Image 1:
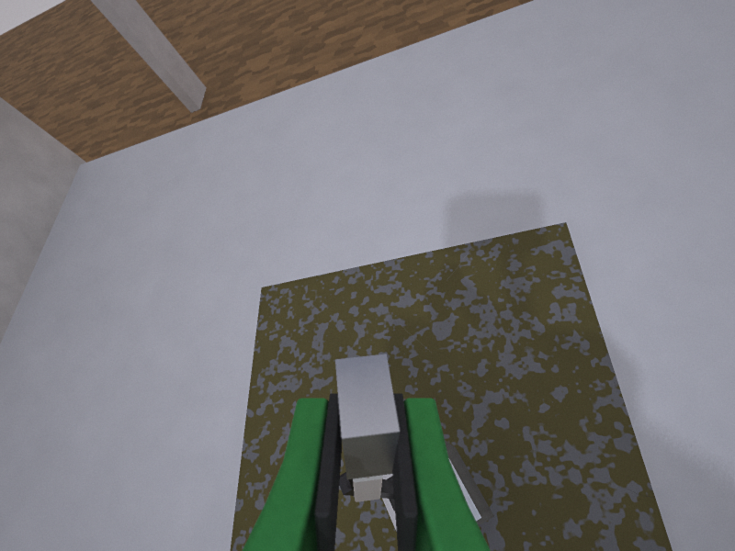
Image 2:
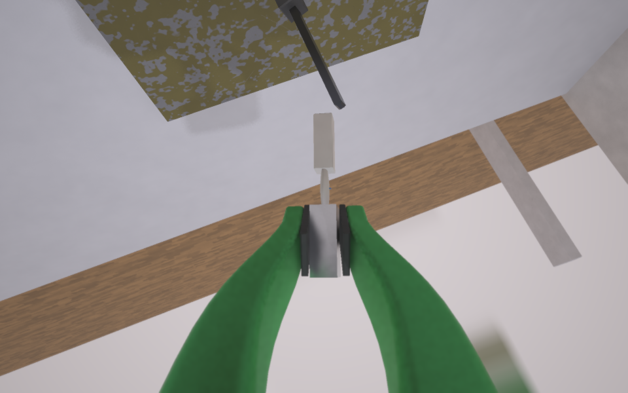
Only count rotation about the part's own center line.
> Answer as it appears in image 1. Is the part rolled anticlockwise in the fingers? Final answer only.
Yes

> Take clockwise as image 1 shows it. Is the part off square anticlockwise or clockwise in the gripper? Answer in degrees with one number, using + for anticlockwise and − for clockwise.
7
